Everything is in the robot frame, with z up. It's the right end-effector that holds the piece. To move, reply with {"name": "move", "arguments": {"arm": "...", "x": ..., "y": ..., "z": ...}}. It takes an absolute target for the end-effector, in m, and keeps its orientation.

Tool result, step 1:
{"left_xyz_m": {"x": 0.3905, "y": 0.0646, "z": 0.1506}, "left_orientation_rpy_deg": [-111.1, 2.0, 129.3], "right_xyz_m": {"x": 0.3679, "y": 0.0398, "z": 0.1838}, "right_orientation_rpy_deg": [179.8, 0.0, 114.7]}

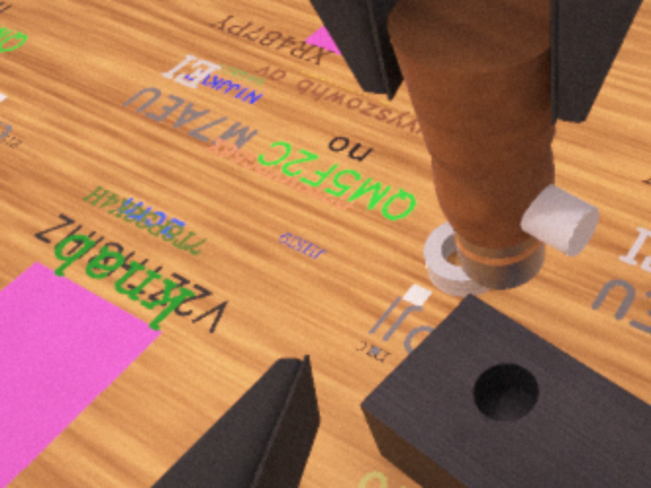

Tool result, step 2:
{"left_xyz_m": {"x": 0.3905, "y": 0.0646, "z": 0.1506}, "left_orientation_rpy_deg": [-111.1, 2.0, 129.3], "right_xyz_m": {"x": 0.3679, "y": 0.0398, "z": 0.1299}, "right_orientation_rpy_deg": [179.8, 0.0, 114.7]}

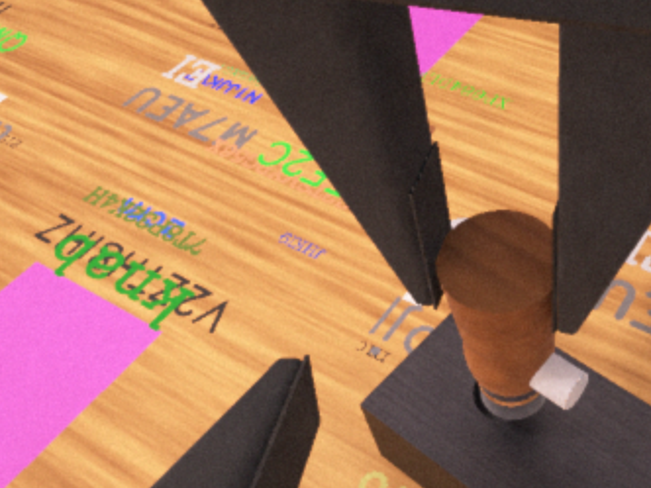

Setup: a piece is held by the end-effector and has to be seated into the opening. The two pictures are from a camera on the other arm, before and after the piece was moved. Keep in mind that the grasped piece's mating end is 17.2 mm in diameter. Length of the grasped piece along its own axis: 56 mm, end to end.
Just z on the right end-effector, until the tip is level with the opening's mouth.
{"name": "move", "arguments": {"arm": "right", "x": 0.3679, "y": 0.0398, "z": 0.1198}}
